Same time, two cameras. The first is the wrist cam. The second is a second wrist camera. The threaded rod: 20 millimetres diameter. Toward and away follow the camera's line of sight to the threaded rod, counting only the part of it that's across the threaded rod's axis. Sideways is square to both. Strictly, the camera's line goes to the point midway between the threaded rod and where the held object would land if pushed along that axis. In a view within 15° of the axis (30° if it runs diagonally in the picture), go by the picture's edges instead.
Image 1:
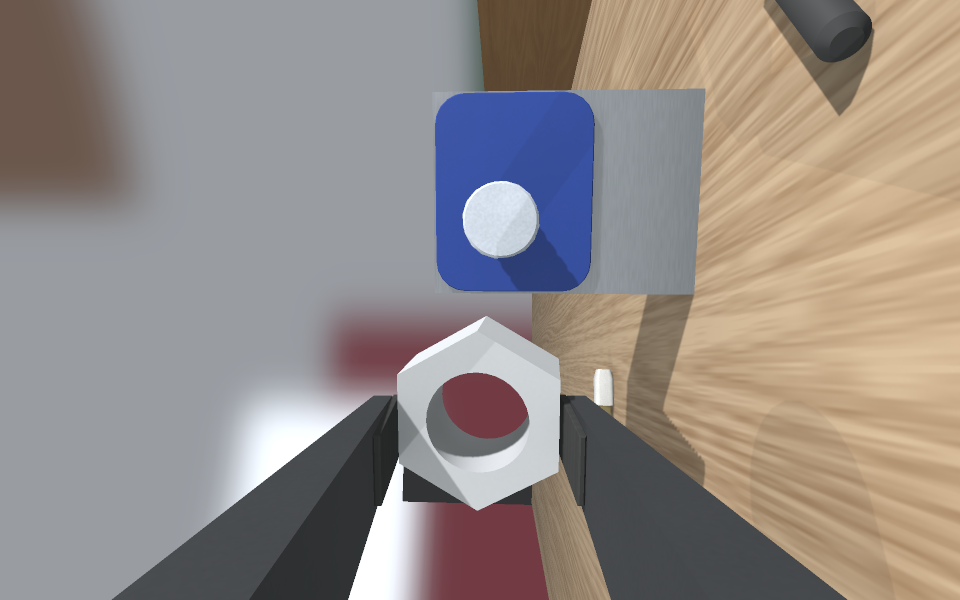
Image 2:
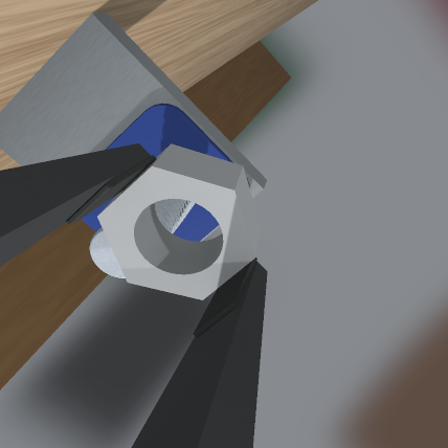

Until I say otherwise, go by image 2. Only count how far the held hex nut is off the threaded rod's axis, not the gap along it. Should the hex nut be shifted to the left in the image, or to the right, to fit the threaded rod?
It should be shifted to the left.
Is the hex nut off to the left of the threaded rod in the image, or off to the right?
It's off to the right.
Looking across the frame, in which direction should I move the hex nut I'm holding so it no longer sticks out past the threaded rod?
To the left.
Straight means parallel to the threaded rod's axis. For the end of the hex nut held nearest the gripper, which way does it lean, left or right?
right
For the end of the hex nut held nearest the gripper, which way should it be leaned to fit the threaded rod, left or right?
left
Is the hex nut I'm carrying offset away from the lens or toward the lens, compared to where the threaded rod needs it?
It's offset toward the lens.
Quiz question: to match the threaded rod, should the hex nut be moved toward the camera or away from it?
Away from it
